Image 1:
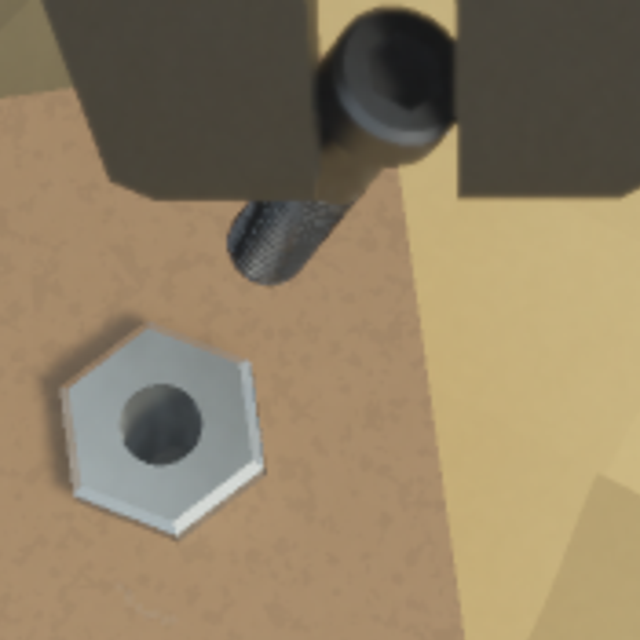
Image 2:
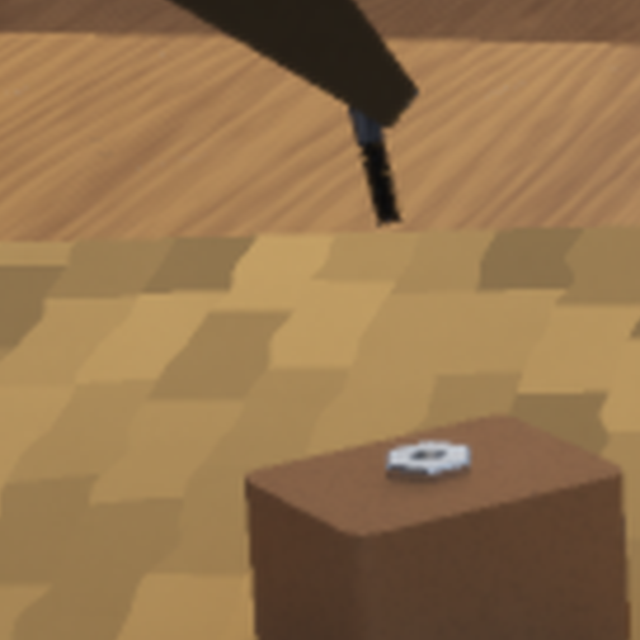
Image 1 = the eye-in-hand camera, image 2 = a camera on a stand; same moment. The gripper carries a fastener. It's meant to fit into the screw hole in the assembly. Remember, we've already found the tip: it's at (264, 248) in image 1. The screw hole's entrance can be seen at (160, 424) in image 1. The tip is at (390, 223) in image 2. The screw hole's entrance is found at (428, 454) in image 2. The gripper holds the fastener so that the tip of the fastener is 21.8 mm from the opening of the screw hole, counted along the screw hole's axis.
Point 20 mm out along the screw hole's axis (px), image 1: (108, 274)
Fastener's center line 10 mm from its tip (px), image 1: (349, 141)
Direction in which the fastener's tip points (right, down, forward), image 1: [-0.32, 0.14, 0.94]
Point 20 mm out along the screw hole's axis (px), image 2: (415, 254)
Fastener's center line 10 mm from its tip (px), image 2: (366, 122)
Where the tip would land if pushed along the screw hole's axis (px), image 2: (403, 440)
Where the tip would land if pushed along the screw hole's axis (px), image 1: (300, 416)
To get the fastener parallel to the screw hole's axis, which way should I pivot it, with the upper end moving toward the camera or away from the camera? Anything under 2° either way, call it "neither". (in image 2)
Toward
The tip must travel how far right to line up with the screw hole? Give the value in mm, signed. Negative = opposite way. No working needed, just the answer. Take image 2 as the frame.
2.3
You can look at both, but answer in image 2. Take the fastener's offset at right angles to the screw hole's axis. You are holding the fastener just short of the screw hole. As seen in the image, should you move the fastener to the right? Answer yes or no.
Yes
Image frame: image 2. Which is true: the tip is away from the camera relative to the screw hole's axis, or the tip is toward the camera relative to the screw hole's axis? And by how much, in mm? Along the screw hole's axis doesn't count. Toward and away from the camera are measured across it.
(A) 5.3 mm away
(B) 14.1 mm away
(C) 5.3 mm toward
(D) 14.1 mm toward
A
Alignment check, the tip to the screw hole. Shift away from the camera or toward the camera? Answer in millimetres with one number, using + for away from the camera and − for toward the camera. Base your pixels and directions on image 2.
-5.3
